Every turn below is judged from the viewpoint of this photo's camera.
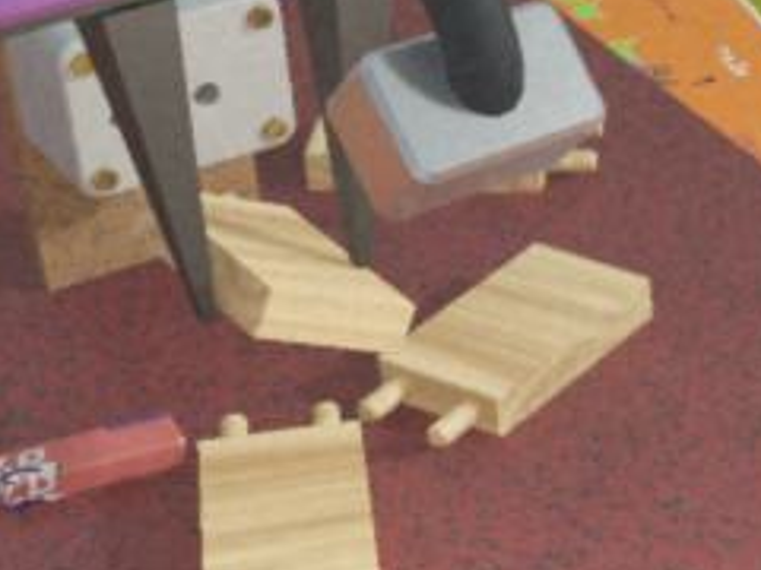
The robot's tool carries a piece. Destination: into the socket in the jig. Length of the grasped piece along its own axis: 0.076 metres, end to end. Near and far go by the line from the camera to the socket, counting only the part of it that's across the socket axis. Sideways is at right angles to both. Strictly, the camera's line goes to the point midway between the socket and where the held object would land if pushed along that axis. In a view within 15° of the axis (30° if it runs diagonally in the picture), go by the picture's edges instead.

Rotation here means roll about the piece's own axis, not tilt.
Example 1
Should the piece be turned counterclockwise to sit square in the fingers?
Yes
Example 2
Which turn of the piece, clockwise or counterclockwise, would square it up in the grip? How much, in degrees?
29° counterclockwise
